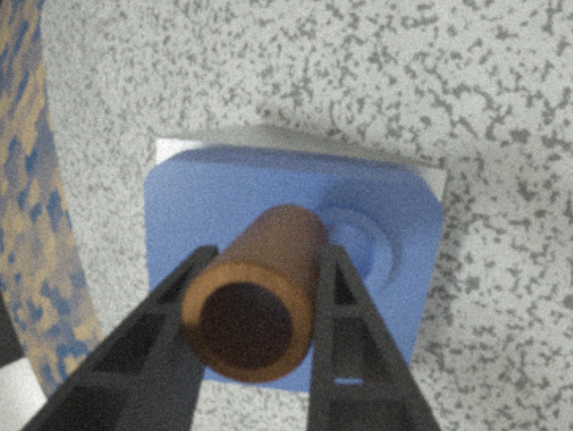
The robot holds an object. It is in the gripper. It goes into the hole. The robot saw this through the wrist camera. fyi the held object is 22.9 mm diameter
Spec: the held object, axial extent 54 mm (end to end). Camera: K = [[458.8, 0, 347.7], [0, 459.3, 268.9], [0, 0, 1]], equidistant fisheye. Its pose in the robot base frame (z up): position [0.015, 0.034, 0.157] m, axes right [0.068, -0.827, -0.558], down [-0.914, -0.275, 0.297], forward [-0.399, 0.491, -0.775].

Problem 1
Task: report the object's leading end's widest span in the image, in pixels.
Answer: 82 px
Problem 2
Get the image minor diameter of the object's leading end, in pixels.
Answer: 79 px
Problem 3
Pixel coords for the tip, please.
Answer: (288, 244)
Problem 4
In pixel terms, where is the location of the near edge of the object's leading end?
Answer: (294, 204)
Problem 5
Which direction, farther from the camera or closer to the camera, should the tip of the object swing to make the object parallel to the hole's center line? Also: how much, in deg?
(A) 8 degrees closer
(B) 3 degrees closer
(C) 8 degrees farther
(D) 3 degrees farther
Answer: A
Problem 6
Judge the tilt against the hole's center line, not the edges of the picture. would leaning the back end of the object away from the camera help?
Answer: yes
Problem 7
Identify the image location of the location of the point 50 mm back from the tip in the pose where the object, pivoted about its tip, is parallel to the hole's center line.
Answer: (256, 352)
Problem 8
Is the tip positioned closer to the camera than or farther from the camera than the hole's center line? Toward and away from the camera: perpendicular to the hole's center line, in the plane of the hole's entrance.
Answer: closer
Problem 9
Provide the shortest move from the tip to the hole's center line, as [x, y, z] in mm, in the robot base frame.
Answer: [-12.3, -11.2, -8.2]
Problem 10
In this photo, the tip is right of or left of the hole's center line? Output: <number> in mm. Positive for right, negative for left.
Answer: -15.1
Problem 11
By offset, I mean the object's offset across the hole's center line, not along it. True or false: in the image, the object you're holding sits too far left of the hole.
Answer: True
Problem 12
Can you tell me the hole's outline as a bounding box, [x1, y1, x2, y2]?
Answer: [299, 225, 374, 293]
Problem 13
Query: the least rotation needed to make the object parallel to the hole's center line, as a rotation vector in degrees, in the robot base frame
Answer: [1, -7, -5]
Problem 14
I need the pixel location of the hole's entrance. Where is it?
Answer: (337, 260)
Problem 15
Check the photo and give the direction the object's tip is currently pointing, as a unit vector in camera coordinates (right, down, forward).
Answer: [0.01, -0.30, 0.95]
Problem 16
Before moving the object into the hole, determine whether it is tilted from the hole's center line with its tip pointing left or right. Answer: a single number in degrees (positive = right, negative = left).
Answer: 2
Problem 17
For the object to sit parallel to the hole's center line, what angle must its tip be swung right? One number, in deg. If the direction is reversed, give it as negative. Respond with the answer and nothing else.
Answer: -2
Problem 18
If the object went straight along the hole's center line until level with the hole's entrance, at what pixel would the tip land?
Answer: (295, 222)
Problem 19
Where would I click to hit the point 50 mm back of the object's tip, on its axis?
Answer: (250, 316)
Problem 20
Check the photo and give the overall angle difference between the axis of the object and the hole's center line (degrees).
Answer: 8 degrees
